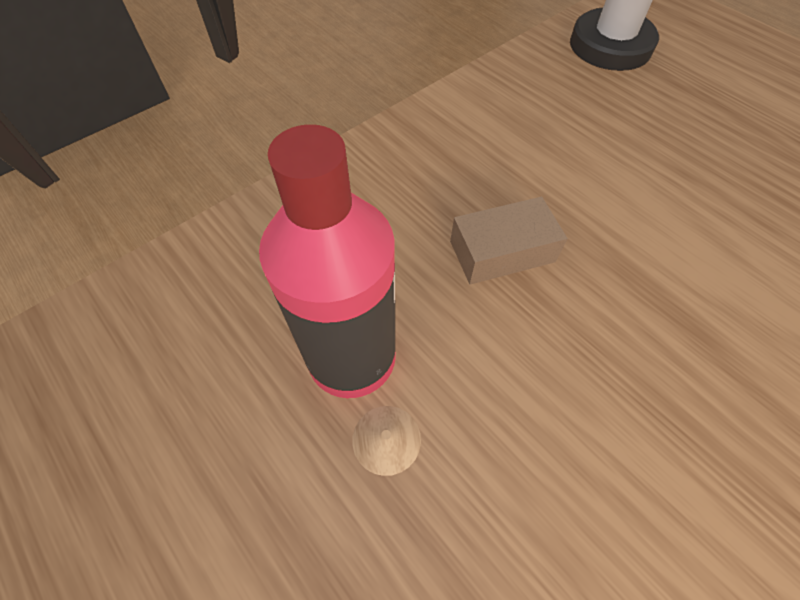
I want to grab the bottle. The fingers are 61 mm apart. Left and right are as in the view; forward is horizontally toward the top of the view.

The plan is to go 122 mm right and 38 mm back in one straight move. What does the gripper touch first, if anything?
Nothing
